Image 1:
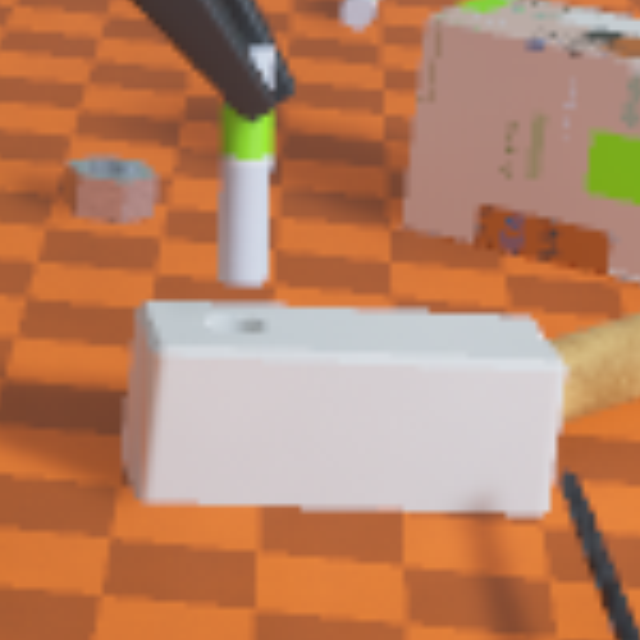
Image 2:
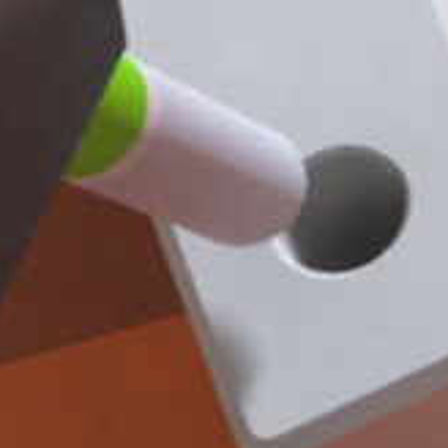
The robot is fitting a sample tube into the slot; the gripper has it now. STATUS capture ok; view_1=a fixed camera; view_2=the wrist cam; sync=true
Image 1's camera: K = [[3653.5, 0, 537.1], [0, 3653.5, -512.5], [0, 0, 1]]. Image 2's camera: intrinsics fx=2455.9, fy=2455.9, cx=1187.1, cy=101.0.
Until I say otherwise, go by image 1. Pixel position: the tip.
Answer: (241, 281)
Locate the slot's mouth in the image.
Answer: (235, 324)
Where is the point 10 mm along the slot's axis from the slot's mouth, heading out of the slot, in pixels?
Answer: (242, 263)
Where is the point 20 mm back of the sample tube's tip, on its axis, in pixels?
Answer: (245, 155)
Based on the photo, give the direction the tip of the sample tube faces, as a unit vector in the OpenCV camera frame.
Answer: [-0.02, 0.99, -0.10]
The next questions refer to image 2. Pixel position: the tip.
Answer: (255, 191)
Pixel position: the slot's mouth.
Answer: (339, 210)
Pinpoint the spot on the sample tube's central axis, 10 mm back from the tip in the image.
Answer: (173, 153)
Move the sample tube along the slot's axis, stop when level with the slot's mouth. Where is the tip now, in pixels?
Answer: (284, 222)
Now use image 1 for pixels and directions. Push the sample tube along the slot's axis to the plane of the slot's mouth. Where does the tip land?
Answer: (237, 316)
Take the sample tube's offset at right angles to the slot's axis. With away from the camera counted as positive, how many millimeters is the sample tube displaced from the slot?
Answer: 3.7 mm
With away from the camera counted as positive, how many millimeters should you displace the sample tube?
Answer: -3.7 mm
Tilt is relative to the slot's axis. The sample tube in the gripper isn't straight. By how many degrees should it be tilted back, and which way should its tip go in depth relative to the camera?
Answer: 11°, tip away from the camera
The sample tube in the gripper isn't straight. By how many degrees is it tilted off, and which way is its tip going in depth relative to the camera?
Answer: 11°, tip toward the camera
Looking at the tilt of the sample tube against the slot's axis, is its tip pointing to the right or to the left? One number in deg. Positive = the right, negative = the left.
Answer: 5
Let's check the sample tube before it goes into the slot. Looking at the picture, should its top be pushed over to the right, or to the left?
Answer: Right
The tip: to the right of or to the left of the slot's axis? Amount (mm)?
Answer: 0.2 mm right
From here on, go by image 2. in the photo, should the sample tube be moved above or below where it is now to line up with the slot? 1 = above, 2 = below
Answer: 1
